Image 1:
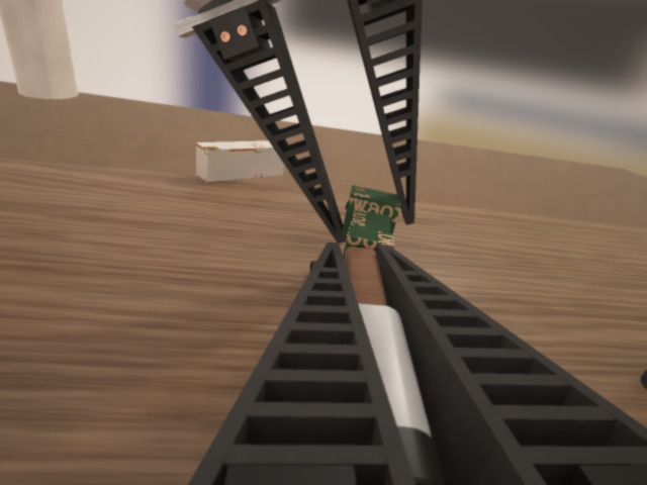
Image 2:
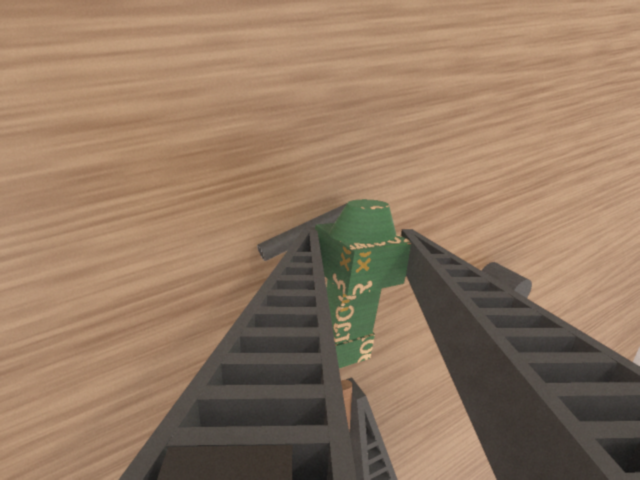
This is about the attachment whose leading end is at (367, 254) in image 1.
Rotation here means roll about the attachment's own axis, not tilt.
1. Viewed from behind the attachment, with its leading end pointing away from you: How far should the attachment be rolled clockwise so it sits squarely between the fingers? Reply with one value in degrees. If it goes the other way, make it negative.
28
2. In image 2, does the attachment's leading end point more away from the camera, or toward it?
away
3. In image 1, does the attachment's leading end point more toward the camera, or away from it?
toward
